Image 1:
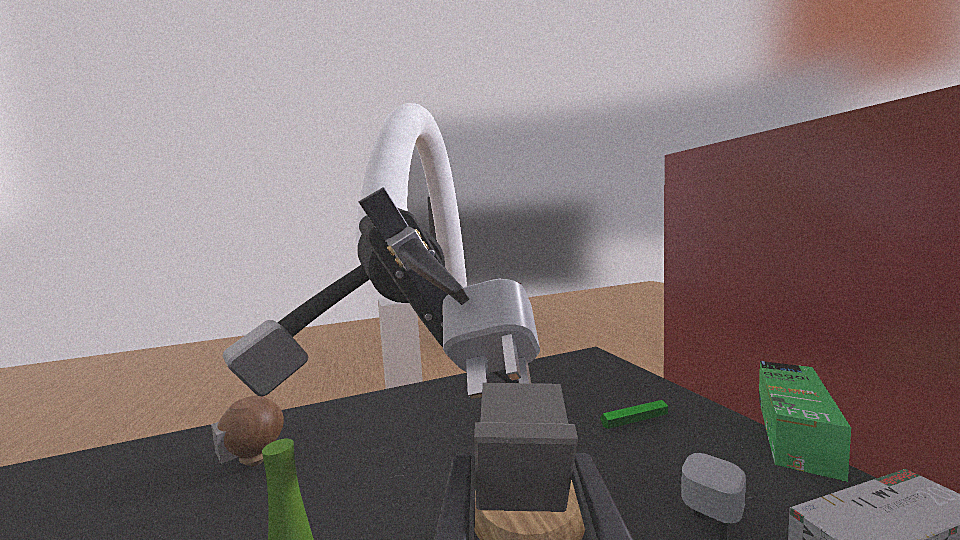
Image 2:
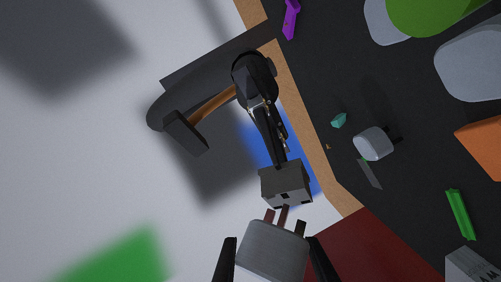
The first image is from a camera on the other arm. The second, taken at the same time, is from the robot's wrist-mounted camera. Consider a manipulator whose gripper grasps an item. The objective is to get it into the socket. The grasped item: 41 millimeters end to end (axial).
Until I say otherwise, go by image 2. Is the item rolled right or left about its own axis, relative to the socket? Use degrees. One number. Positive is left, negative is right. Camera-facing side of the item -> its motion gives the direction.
-18.2

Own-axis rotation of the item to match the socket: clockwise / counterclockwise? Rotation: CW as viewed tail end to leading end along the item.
Counterclockwise

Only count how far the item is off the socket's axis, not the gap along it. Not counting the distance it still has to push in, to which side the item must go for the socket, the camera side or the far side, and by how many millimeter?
To the far side, 7.8 mm.
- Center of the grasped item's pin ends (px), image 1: (497, 392)
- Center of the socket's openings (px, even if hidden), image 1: (519, 415)
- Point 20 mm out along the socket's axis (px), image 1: (517, 375)
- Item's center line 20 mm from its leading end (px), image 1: (492, 345)
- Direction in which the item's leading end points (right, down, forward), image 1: [0.09, 0.77, -0.64]
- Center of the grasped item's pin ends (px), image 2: (286, 210)
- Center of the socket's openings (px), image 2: (288, 200)
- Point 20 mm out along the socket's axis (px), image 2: (292, 228)
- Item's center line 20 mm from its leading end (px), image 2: (277, 241)
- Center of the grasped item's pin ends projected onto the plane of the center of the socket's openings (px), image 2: (284, 195)
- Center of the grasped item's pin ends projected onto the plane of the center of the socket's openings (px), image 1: (497, 414)
